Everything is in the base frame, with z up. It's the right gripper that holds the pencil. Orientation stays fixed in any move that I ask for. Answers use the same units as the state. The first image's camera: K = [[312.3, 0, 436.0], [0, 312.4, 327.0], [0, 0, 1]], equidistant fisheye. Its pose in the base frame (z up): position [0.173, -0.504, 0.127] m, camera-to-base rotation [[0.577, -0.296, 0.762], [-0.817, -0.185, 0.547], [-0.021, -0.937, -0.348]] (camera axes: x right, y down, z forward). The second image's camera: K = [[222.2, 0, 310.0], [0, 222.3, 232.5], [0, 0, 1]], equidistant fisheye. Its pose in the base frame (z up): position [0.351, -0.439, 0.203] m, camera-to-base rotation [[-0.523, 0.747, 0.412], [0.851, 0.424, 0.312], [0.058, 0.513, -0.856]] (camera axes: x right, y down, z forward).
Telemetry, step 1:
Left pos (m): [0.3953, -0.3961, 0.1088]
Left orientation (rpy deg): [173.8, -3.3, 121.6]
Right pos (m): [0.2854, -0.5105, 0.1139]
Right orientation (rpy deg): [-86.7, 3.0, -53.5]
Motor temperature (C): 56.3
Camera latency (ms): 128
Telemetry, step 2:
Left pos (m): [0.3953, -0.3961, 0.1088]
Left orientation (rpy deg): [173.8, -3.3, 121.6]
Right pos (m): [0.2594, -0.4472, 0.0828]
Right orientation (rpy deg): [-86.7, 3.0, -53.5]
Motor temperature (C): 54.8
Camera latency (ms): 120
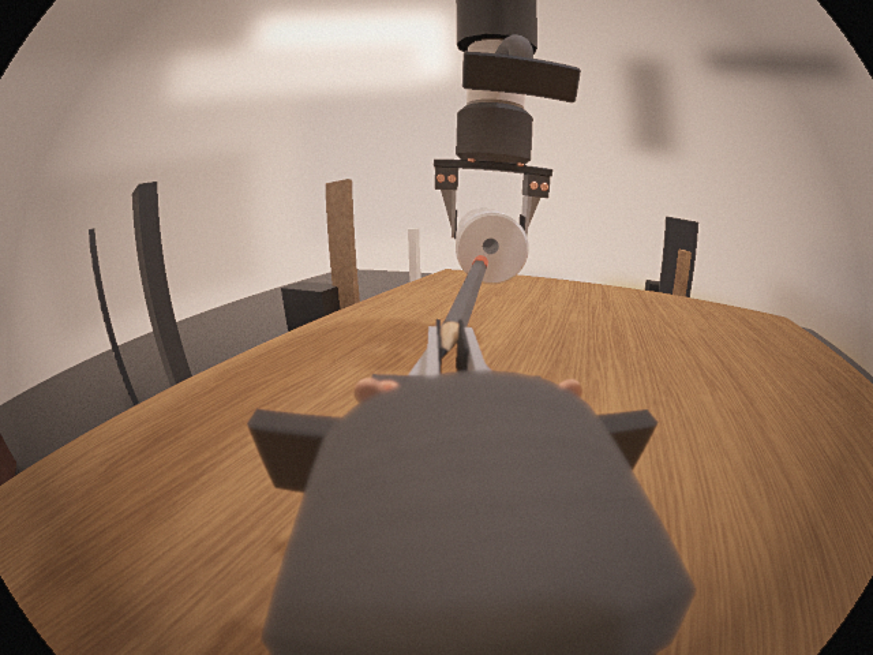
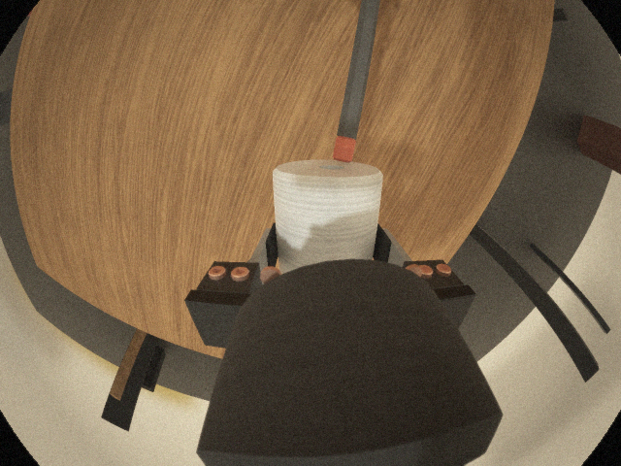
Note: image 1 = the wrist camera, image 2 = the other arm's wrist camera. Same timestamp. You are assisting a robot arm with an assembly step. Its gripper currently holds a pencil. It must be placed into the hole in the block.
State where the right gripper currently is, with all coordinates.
[0.2594, -0.4472, 0.0828]
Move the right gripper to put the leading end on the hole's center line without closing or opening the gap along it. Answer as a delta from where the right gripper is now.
[0.0027, -0.0059, 0.0105]
